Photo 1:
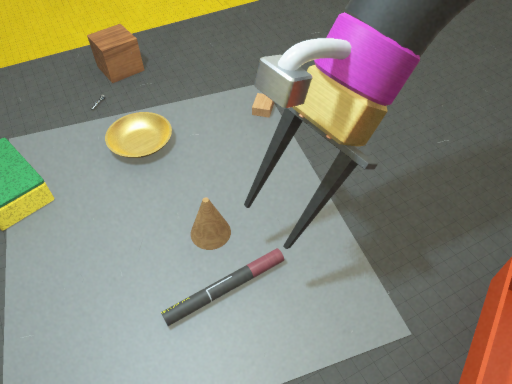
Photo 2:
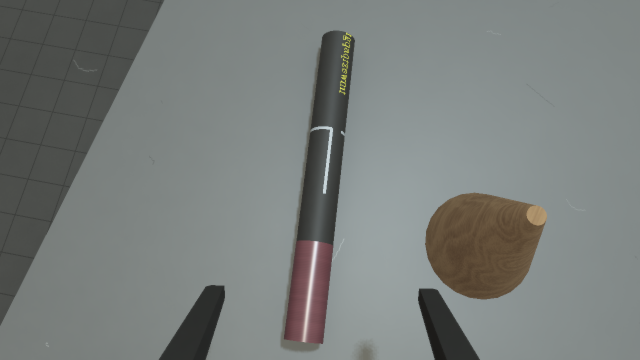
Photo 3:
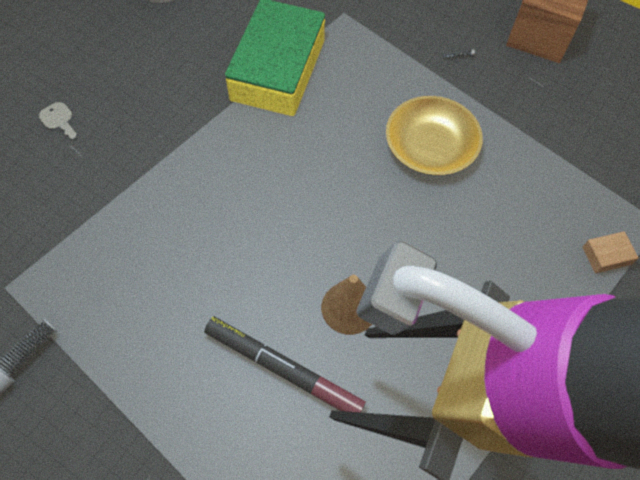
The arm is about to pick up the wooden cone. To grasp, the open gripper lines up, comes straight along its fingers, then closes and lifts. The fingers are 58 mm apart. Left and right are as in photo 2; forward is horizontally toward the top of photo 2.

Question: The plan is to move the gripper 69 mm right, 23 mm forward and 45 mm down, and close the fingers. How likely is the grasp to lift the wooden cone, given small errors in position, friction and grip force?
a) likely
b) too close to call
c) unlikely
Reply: a

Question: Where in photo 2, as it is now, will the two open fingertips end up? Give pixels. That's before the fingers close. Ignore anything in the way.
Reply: (421, 239) and (567, 241)

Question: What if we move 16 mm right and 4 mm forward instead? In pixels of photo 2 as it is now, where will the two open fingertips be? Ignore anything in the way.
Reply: (278, 277) and (471, 280)

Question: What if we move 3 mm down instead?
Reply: (226, 291) and (416, 294)

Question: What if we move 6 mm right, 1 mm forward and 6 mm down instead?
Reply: (246, 287) and (433, 290)

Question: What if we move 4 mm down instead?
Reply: (226, 291) and (416, 294)

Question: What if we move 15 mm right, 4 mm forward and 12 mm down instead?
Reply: (278, 282) and (456, 285)
